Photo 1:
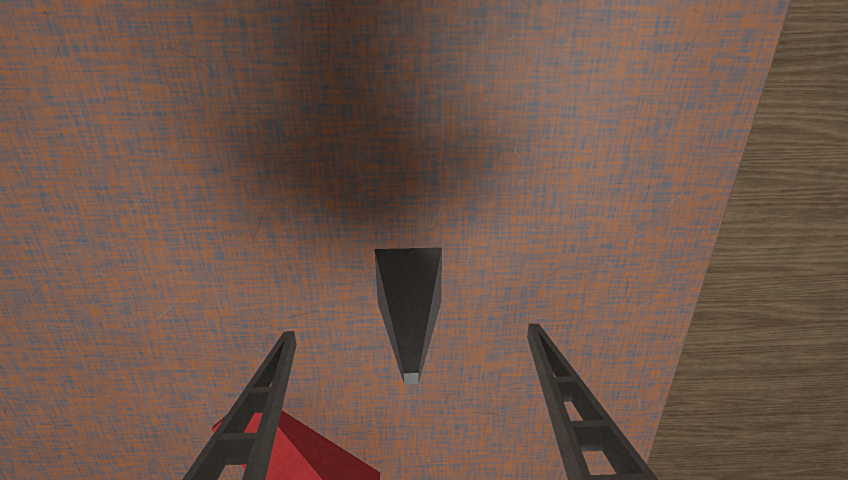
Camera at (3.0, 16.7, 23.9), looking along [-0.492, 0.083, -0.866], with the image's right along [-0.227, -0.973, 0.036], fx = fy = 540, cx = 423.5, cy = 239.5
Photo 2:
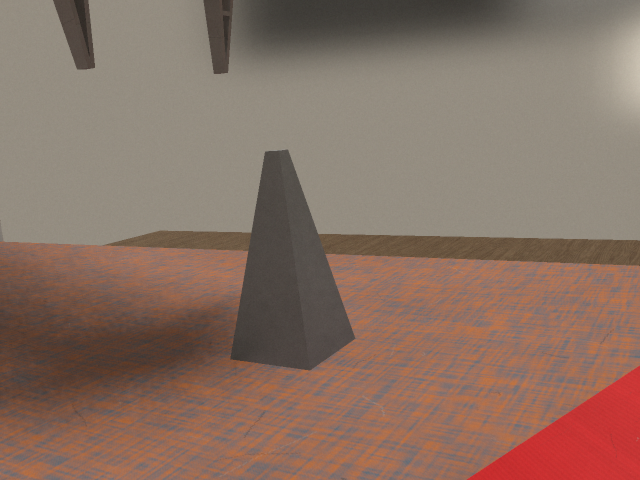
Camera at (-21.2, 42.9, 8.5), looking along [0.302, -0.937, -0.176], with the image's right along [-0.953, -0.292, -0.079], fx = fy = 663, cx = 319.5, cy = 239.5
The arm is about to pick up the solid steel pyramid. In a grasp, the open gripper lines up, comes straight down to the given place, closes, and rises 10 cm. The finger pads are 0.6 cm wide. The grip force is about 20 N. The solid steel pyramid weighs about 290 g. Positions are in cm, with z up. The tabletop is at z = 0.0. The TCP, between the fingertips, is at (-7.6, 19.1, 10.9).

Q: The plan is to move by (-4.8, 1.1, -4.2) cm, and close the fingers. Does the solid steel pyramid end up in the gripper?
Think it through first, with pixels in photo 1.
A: Open fingertips: (327, 364) and (497, 358)
Their height above the table: 6.7 cm
Way in: clear.
The fingers overlap it by 0.8 cm from their tips.
Width at the pads: 0.8 cm
Once gripped, the pads press on it about 10° from head-on.
Weight: about 290 g
Center of mass: (409, 301), 0.2 cm horizontally from the middle of where it's gripped
The pads can hold that.
Answer: Yes.

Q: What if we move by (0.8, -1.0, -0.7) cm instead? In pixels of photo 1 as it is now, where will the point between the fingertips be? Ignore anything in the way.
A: (436, 291)

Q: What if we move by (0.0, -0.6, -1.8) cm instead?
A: (429, 296)
